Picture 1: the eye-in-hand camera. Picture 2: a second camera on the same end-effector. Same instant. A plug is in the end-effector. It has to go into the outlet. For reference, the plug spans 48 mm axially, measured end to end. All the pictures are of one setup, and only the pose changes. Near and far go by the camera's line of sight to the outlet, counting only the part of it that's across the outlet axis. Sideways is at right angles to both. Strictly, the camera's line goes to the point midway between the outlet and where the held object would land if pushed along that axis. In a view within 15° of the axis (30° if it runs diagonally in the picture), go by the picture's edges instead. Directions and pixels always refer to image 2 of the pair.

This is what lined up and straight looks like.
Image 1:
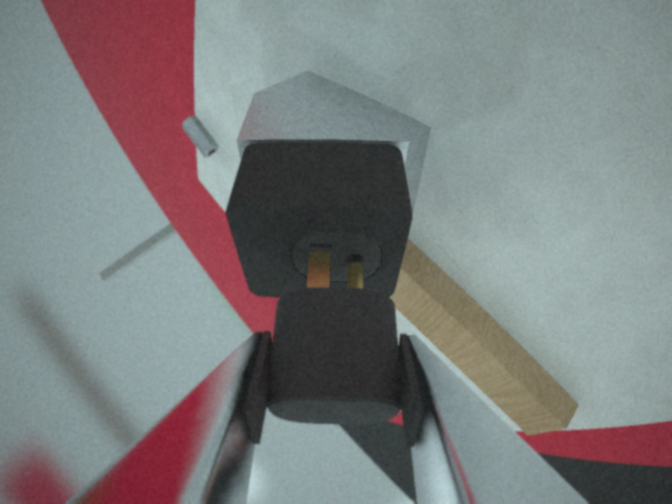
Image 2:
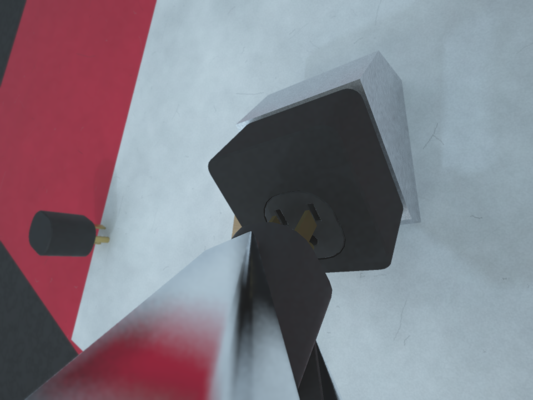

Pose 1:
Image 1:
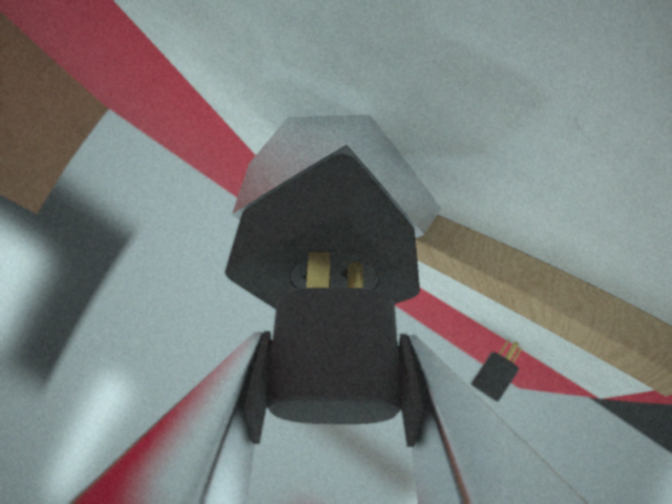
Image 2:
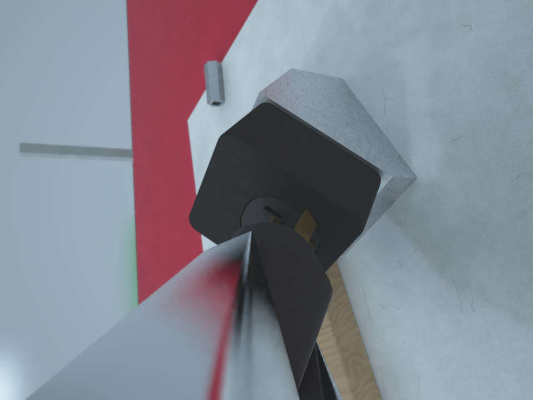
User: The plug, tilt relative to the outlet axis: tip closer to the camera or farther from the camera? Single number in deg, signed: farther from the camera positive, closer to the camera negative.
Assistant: -2.2
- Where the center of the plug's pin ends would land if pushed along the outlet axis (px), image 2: (301, 231)

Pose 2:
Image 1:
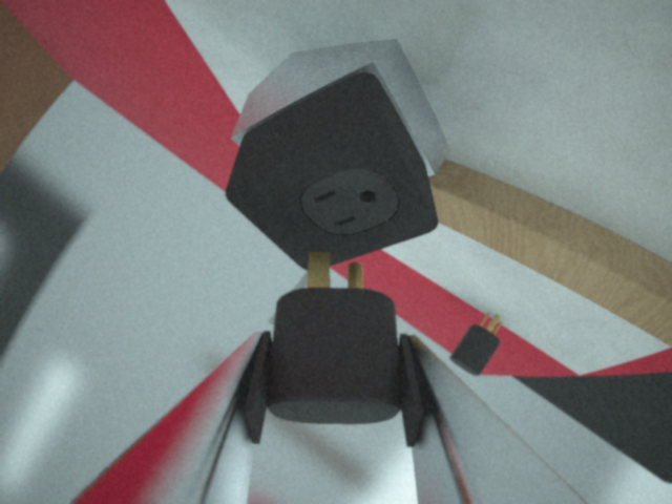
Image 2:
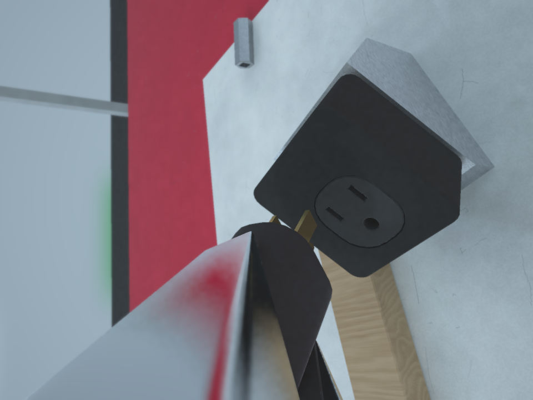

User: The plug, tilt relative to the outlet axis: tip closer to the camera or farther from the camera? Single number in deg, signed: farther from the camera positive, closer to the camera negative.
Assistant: -0.1
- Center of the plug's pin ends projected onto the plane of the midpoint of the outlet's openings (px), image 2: (311, 211)

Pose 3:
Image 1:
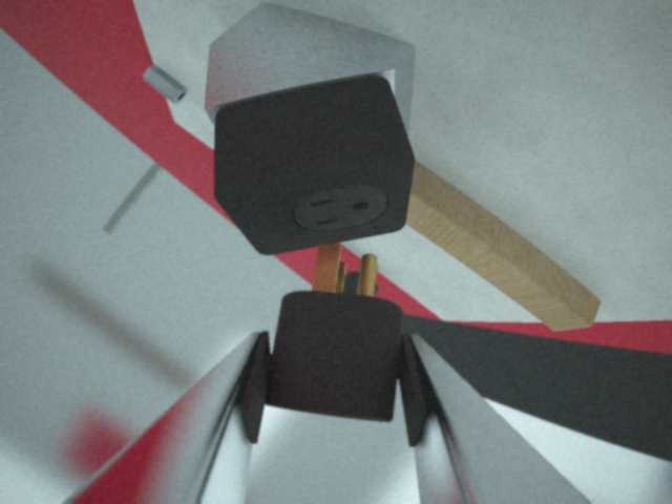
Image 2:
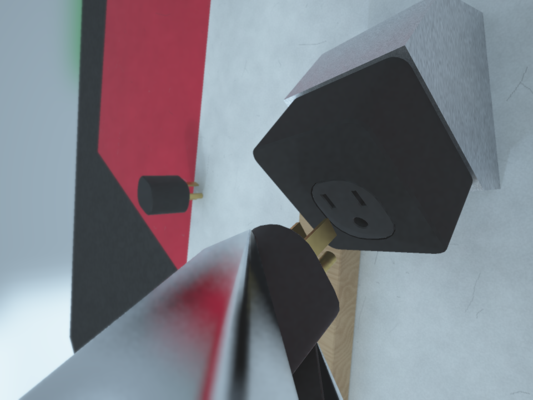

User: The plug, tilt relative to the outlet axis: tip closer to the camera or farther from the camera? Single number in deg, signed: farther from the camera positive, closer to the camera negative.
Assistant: 13.6
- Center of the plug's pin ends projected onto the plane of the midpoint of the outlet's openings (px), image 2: (340, 212)
